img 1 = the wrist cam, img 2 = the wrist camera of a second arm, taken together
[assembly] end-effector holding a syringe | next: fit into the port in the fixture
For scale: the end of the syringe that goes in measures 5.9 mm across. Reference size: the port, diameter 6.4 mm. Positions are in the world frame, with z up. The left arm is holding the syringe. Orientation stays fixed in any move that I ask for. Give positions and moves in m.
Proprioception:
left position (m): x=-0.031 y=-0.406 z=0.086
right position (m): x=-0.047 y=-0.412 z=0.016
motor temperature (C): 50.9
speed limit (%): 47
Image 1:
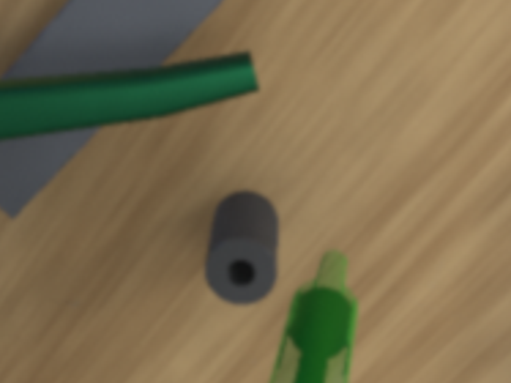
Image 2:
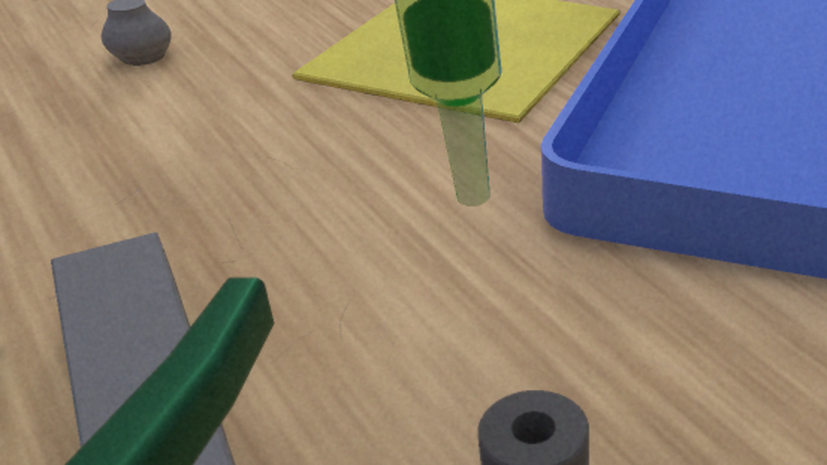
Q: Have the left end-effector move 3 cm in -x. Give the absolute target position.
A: x=-0.061 y=-0.406 z=0.086
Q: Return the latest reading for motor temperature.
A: 50.9 C
